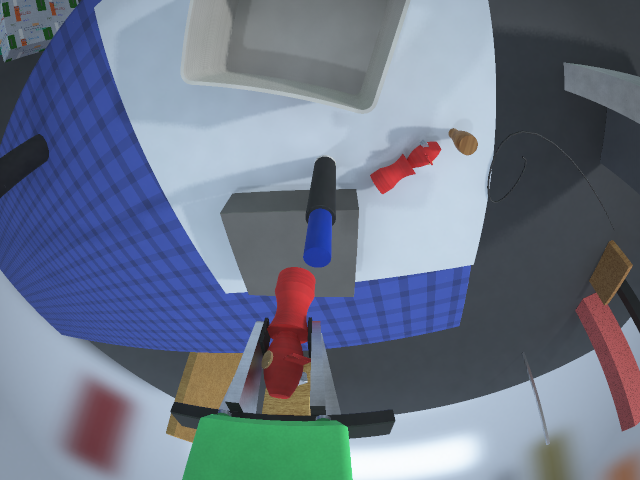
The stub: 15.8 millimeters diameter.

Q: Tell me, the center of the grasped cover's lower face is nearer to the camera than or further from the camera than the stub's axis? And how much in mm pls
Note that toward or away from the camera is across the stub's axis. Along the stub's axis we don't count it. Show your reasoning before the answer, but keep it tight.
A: Leading end at [296, 279], stub at [317, 257]
Gap along the axis ≈ 0.6 mm
Pushed straight on, it lands at [296, 278]
Its miss has a component of 22.9 px further from the camera
Scale that way ≈ 1.17 px/mm
Offset = 22.9 / 1.17 = 19.6 mm
Final answer: Further, 19.6 mm

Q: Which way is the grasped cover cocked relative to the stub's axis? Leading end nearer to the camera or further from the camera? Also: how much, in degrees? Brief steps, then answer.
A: Leading end at [296, 279]
50 mm back along its center line: [285, 354]
If it were straight, that would be at [286, 353]
The difference has a component of 1.6 px further from the camera
At about 0.8 px/mm, that's 1.6 / 0.8 = 2.0 mm
Its rear end leans asin(2.0 / 50) = 2° that way, so its leading end points nearer to the camera
Final answer: Nearer, 2°

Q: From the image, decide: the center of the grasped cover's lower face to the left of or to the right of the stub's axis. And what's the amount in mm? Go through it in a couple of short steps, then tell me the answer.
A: Leading end at [296, 279], stub at [317, 257]
Gap along the axis ≈ 0.6 mm
Pushed straight on, it lands at [296, 278]
Its miss has a component of 17.6 px to the left
Scale that way ≈ 1.7 px/mm
Offset = 17.6 / 1.7 = 10.4 mm
Final answer: Left, 10.4 mm

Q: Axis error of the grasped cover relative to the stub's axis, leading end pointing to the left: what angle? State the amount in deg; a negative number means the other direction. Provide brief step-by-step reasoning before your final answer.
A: Leading end at [296, 279]
50 mm back along its center line: [285, 354]
If it were straight, that would be at [286, 353]
The difference has a component of 0.8 px to the left
At about 2.01 px/mm, that's 0.8 / 2.01 = 0.4 mm
Its rear end leans asin(0.4 / 50) = 0° that way
Final answer: 0

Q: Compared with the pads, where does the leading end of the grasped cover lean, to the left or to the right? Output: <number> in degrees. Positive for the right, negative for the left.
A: 5

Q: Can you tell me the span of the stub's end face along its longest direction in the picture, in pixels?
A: 28 px

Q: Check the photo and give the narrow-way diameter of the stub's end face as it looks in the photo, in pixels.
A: 20 px

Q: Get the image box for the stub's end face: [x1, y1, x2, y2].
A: [303, 247, 331, 267]

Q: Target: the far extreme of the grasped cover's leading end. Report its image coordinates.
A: [295, 290]

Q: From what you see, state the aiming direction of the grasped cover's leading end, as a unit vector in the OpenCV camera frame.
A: [0.06, -0.67, 0.74]

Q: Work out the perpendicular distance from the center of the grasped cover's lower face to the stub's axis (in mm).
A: 22.1 mm
